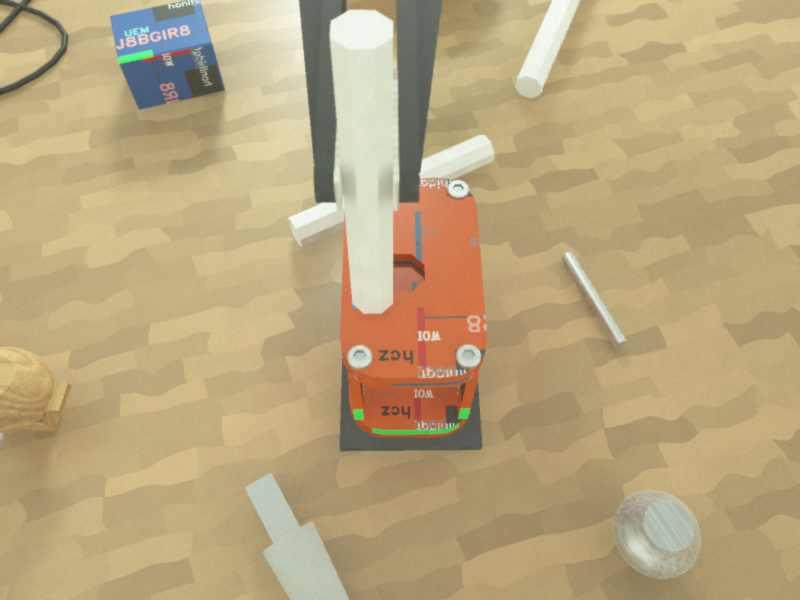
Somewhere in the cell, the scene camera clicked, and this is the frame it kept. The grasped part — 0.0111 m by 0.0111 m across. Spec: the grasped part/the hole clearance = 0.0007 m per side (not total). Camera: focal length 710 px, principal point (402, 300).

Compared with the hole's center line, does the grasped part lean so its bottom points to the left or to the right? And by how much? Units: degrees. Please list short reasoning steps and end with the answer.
Bottom at (372, 296)
50 mm back along its center line: (367, 168)
If it were straight, that would be at (366, 182)
The difference has a component of 0.9 px to the right
At about 4.62 px/mm, that's 0.9 / 4.62 = 0.2 mm
Its top leans asin(0.2 / 50) = 0° that way
Answer: 0 degrees

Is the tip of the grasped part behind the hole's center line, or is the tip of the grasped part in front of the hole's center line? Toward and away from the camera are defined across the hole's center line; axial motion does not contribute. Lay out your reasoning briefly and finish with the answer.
Bottom at (372, 296), hole at (402, 272)
Gap along the axis ≈ 0.6 mm
Pushed straight in, it lands at (372, 297)
Its miss has a component of 24.7 px toward the viewer
Scale that way ≈ 3.08 px/mm
Offset = 24.7 / 3.08 = 8.0 mm
Answer: In front

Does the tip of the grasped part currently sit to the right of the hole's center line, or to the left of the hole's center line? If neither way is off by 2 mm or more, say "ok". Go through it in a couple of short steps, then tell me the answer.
Bottom at (372, 296), hole at (402, 272)
Gap along the axis ≈ 0.6 mm
Pushed straight in, it lands at (372, 297)
Its miss has a component of 30.2 px to the left
Scale that way ≈ 3.57 px/mm
Offset = 30.2 / 3.57 = 8.5 mm
Answer: Left

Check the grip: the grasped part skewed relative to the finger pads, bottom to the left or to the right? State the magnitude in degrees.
0 degrees

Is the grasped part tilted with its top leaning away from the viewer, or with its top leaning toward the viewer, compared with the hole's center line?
Away
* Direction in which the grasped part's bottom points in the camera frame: [-0.01, 0.56, 0.83]
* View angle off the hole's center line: 31 degrees
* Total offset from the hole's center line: 11.7 mm
